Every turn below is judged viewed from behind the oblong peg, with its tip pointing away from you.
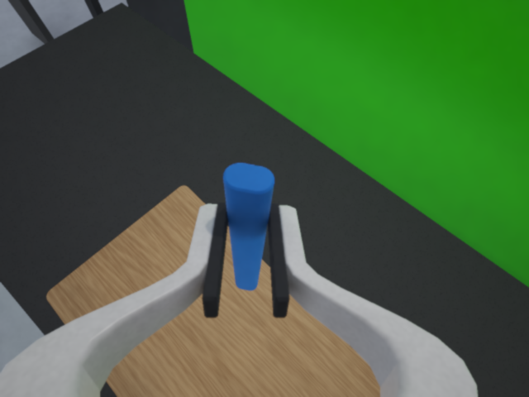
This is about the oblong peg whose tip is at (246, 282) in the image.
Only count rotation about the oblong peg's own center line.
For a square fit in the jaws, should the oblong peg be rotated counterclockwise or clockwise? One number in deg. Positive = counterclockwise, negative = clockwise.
11
